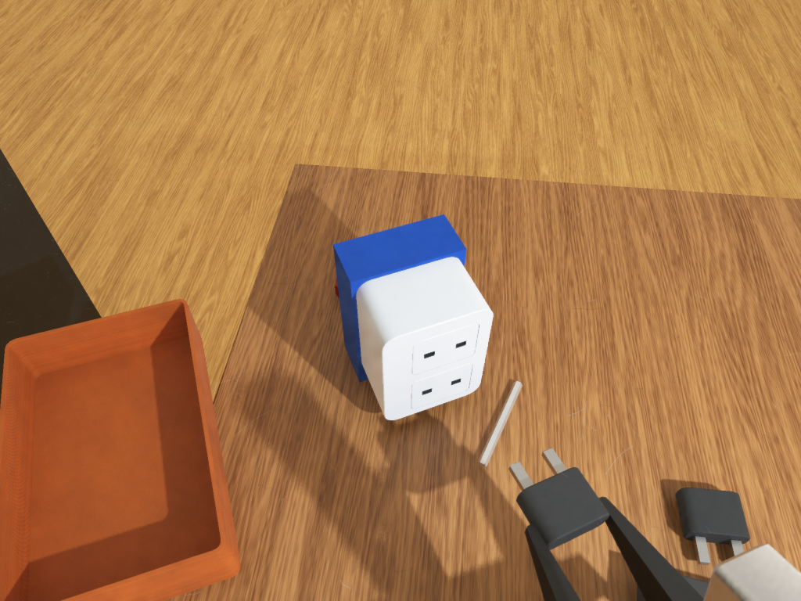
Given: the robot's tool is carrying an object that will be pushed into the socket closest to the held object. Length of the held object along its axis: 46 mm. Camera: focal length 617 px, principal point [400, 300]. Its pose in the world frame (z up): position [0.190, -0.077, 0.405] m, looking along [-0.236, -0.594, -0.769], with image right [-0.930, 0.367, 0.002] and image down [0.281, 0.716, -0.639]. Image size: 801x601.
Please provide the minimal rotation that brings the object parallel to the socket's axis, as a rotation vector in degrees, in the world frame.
[0, 0, -3]
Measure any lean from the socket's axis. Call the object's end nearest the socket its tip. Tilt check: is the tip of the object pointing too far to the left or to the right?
left
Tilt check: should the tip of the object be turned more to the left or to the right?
right
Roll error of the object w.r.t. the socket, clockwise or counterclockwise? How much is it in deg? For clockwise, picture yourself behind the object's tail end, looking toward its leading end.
4° clockwise
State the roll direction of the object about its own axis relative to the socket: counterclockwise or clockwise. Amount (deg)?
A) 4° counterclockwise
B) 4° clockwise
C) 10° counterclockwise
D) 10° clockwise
B
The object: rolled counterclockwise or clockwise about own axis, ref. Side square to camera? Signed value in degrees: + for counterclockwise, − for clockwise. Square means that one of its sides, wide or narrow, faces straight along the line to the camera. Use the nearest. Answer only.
-26
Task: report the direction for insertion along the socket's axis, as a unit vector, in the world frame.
[0.00, -1.00, 0.00]
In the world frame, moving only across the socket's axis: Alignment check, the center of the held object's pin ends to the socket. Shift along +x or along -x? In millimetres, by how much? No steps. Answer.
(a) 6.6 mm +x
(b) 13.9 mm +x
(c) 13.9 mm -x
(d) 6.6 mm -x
b
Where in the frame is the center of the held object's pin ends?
[530, 457]
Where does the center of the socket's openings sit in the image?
[445, 349]
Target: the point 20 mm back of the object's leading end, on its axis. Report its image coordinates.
[550, 488]
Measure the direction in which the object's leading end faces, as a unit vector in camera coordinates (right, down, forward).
[-0.42, -0.70, 0.58]
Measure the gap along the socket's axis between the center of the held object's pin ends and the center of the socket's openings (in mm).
84.8
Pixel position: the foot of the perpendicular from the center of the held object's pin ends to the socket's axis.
[507, 466]
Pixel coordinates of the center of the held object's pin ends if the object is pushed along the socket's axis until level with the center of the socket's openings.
[465, 342]
